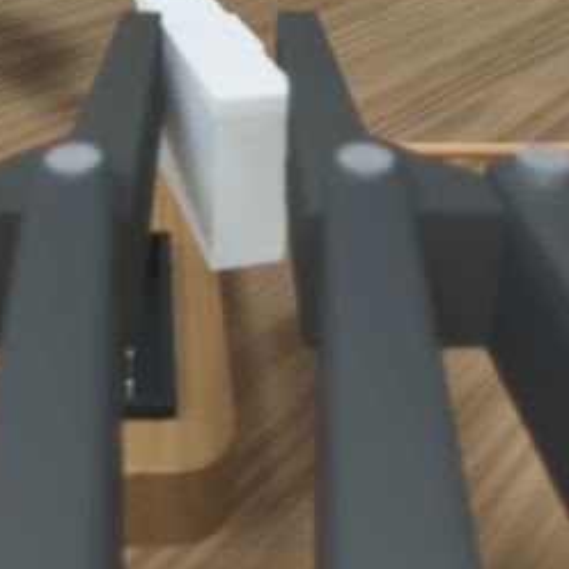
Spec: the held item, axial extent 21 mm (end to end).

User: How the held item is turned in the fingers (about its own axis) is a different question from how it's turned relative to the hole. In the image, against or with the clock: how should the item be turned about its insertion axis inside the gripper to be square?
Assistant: with the clock
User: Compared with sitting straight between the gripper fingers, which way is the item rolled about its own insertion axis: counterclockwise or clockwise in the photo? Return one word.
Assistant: counterclockwise
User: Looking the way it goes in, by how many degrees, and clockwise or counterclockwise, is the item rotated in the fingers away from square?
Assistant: It's rotated 16° counterclockwise away from square.
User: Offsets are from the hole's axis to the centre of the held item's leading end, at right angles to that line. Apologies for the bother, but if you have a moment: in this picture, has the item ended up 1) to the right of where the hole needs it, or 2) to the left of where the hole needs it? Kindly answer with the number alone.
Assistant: 1
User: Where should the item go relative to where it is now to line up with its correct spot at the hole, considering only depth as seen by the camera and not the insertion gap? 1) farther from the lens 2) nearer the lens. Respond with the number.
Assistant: 1
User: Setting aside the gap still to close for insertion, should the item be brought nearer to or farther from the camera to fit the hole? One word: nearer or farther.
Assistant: farther
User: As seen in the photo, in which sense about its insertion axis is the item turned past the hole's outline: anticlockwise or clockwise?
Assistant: anticlockwise
